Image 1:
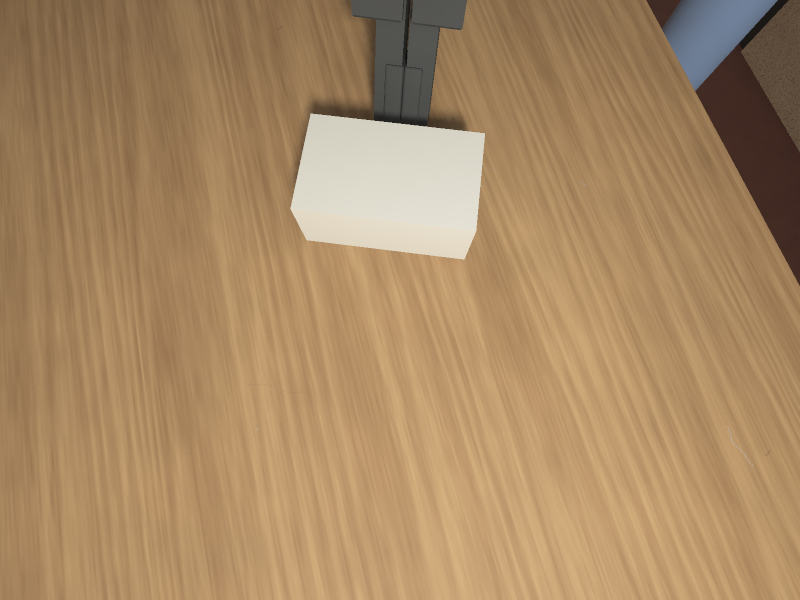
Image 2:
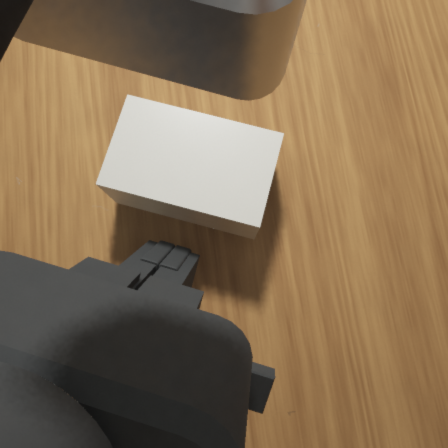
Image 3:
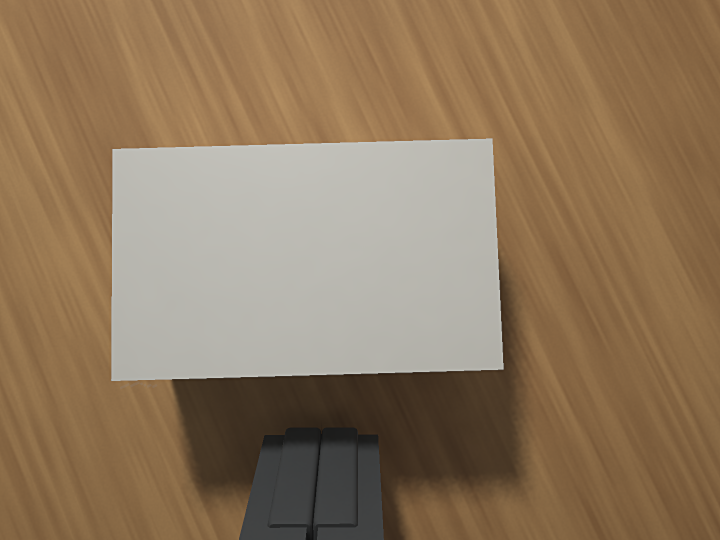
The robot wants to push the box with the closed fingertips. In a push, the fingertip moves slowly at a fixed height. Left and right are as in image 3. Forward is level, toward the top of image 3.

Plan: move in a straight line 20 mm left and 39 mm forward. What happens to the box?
It slides, and turns clockwise by about 20° (seen from above).
